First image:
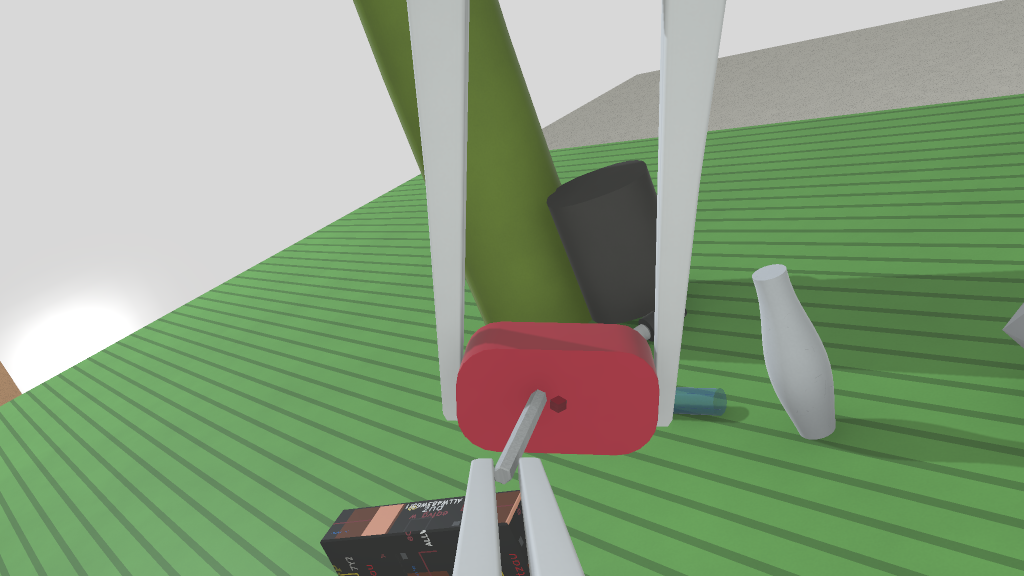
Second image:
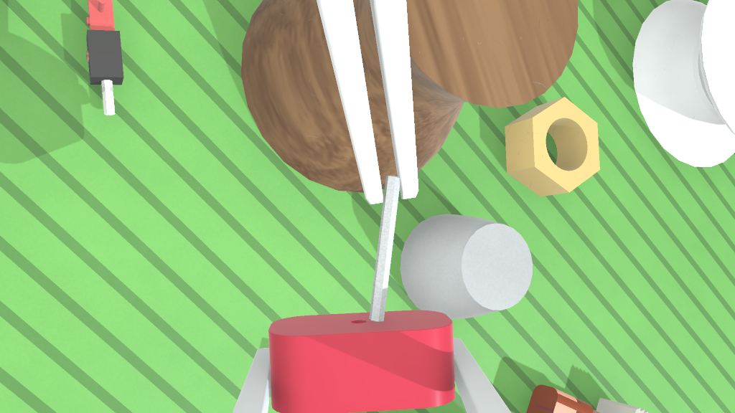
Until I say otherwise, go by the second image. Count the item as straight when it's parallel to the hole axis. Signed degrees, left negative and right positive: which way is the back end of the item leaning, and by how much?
+9°
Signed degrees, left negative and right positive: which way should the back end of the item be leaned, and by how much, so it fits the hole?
-9°
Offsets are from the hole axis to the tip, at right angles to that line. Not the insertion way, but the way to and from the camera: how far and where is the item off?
2 mm too close to the camera
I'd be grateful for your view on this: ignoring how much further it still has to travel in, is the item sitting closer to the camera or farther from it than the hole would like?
closer
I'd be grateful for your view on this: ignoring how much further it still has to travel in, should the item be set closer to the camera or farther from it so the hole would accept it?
farther
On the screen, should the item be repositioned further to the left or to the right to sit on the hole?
It should be repositioned further to the left.
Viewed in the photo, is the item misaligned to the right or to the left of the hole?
Right
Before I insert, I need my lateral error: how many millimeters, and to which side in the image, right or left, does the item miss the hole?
4 mm, right
